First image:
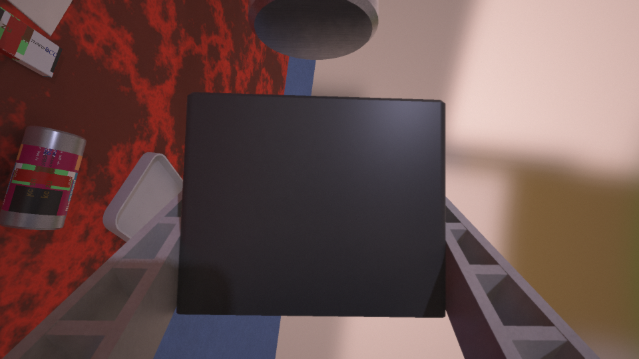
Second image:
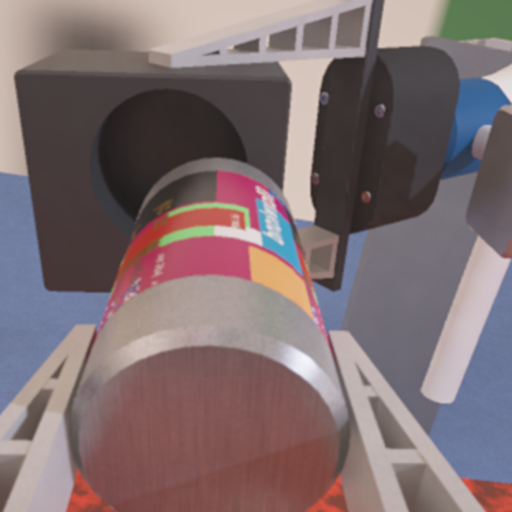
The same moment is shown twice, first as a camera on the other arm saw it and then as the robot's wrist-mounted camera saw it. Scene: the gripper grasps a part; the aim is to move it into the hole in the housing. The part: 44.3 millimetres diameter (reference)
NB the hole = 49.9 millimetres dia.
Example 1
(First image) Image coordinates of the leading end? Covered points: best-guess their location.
(313, 33)

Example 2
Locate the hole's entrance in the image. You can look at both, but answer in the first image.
(334, 126)

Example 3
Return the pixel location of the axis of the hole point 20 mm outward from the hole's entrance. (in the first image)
(335, 76)

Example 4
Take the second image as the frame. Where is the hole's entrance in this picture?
(169, 174)

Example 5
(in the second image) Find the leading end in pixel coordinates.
(216, 236)

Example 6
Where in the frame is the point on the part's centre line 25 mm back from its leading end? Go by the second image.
(214, 273)

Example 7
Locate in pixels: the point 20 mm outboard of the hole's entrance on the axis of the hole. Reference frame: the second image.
(164, 194)

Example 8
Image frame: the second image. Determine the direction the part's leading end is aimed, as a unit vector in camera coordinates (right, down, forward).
[0.01, -0.55, 0.83]

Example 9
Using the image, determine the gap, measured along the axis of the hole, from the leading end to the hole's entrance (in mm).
29.0

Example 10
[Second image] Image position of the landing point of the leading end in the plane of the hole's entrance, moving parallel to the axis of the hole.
(216, 203)

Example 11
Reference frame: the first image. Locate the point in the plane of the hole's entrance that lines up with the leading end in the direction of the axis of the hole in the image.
(311, 115)

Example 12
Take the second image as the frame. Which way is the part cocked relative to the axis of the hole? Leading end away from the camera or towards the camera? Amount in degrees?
1° towards

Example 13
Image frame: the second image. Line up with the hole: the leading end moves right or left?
Left

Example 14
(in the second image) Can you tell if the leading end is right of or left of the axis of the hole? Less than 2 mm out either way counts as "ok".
Right

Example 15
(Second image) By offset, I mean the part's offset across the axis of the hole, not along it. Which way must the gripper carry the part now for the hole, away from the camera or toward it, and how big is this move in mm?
Toward the camera, 6.8 mm.
